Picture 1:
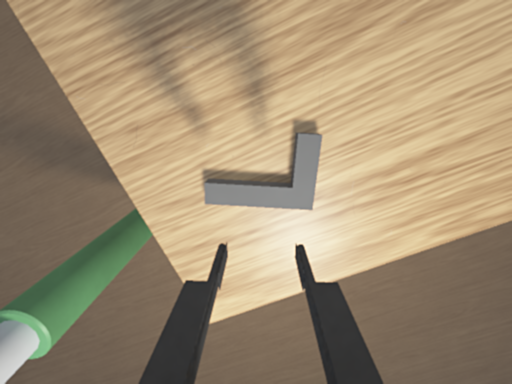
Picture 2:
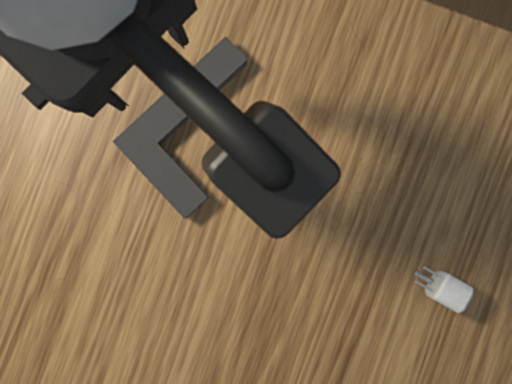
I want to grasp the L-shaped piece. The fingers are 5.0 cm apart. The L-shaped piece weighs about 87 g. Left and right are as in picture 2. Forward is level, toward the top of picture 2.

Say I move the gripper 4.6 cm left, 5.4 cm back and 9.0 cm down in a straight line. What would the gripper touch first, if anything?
Nothing
